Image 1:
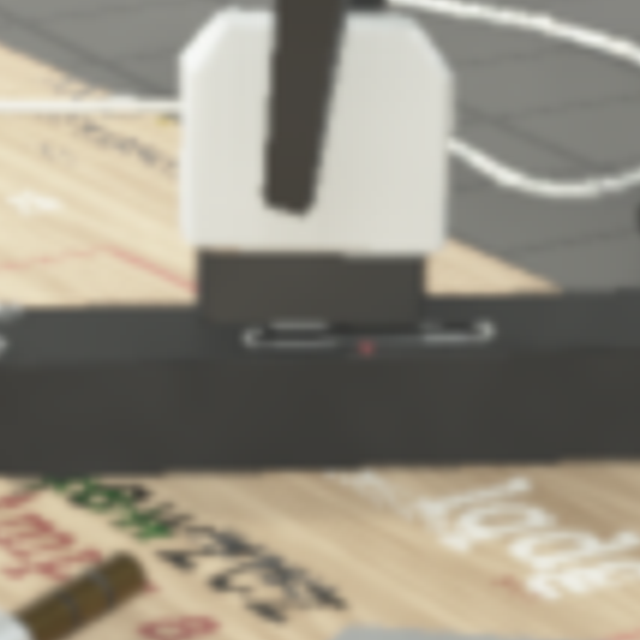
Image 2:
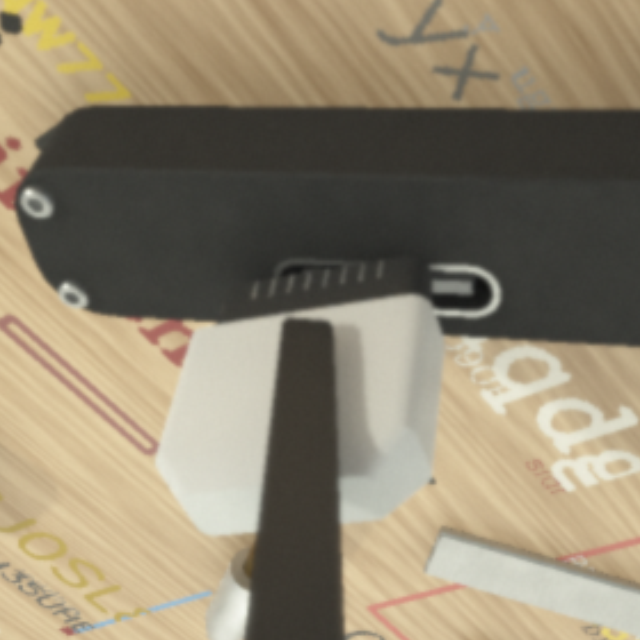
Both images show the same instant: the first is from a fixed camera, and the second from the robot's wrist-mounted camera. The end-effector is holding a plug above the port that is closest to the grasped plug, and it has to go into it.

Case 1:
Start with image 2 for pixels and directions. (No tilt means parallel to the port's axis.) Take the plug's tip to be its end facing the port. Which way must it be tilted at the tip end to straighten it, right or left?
right
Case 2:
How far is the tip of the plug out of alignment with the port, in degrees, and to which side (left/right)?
5.4 degrees, left
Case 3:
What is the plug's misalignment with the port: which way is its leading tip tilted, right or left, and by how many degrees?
Left, 5.4 degrees
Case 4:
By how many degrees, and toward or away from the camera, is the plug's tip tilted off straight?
2.1 degrees, away from the camera.
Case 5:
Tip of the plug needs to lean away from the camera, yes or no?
No
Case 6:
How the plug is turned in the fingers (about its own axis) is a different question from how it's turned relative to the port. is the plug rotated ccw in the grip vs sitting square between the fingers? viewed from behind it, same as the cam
yes
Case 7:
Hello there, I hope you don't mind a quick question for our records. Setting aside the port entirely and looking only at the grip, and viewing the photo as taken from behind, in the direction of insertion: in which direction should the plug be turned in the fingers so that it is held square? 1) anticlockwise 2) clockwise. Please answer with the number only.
2
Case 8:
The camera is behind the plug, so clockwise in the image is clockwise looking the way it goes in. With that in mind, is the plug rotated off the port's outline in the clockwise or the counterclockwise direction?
It's rotated off in the counterclockwise direction.
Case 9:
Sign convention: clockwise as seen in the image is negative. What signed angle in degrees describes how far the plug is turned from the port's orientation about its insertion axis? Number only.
10.1
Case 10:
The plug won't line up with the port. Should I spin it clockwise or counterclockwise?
Spin it 10.1° clockwise.
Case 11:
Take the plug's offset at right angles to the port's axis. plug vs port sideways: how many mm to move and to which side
7.8 mm, right
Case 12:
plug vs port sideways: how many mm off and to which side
7.8 mm, left
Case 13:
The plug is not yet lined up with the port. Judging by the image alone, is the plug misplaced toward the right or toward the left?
Toward the left
